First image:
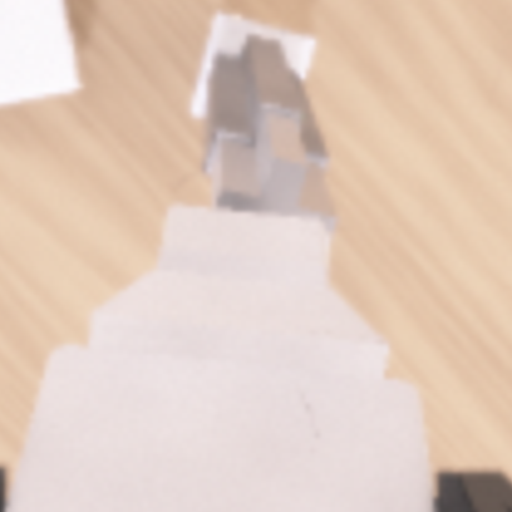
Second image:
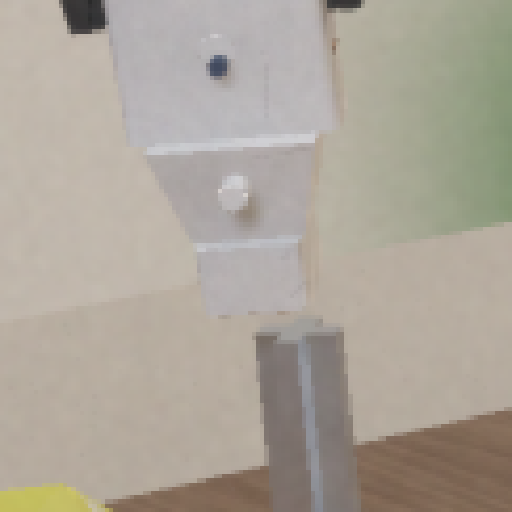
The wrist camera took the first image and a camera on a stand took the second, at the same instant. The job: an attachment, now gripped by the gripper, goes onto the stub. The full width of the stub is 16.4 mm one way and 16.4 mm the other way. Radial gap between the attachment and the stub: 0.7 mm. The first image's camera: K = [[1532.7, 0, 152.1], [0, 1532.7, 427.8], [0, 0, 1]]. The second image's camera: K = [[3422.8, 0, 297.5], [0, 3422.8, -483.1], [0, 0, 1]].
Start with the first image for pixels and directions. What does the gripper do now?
Tilt the attachment's tail end 2° to the right and 10° toward the top of the picture, pivoting on its leading end. Roll it 9° clockwise, as seen from its tail end. Shift the attachment 0.0048 m to the right and 0.0062 m toward the top of the picture. Then slide it straight on.

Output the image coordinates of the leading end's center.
(238, 283)

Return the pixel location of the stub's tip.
(274, 219)

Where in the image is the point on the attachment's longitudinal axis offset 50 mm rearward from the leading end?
(224, 492)

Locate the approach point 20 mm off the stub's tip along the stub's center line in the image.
(280, 256)

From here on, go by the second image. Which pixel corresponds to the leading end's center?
(265, 289)

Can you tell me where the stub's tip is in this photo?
(298, 329)

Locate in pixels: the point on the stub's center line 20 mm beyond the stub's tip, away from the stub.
(288, 227)

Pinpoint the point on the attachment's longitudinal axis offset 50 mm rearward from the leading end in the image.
(224, 45)

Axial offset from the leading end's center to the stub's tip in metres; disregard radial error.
0.0101 m

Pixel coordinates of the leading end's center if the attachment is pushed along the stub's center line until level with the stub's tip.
(270, 341)

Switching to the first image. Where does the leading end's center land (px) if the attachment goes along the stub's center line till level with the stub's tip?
(237, 263)
